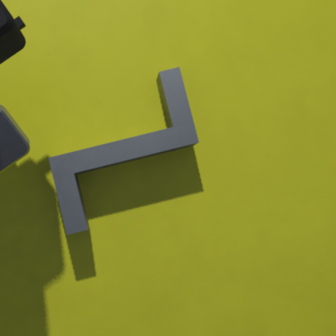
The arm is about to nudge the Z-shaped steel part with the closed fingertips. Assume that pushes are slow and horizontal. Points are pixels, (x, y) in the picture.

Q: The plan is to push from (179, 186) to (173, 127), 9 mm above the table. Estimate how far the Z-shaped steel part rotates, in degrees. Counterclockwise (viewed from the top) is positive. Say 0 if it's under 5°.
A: 19
